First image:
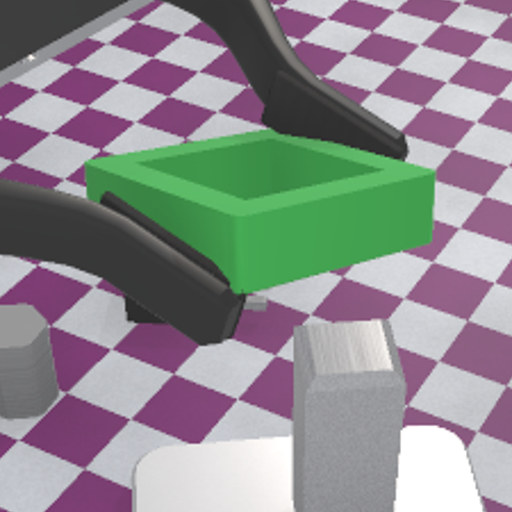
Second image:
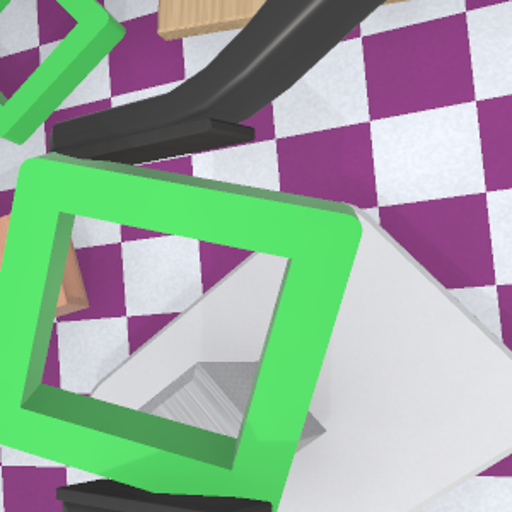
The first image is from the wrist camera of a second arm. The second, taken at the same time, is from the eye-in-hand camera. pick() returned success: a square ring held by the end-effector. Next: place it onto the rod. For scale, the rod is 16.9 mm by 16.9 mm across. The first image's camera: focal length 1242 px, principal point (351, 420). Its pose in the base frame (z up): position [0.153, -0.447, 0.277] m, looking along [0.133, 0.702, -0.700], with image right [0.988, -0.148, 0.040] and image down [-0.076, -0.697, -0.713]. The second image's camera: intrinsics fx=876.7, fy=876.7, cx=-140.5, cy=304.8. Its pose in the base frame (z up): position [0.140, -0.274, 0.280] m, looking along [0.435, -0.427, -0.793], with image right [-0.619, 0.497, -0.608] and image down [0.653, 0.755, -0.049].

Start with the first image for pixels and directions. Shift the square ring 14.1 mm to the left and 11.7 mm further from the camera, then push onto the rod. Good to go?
Not yet. That move goes the wrong way. Tilt the square ring's back end 19 degrees nearer to the camera, pivoting on its leading end. Twist it 34 degrees clockwise, as seen from its back end. Shift the square ring 14.1 mm to the right and 11.7 mm further from the camera. Then slide it straight on.

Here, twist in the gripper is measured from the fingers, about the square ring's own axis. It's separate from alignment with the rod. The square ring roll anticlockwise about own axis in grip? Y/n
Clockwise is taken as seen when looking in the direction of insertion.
no

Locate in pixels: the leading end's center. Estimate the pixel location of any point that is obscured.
(260, 237)

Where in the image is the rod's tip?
(349, 346)

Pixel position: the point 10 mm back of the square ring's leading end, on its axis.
(259, 168)

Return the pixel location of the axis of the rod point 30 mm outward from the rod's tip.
(356, 197)

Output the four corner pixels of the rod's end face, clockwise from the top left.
(306, 324), (380, 319), (393, 369), (316, 374)

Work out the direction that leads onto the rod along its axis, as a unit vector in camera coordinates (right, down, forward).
[-0.04, 0.71, 0.70]

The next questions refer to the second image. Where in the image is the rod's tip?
(187, 438)

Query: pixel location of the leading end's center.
(156, 318)

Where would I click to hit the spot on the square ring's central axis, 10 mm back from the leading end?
(145, 339)

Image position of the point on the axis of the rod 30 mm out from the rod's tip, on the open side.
(114, 455)

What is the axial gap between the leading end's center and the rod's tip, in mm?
30.7 mm

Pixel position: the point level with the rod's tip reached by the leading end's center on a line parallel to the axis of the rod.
(225, 326)

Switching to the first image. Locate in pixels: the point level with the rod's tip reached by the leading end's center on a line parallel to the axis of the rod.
(262, 392)

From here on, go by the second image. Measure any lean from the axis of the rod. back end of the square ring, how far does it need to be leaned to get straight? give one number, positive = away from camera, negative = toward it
+9°

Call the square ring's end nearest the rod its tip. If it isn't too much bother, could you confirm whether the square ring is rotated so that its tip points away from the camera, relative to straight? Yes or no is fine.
Yes

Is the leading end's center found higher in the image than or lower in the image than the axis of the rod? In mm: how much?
higher, 16.7 mm
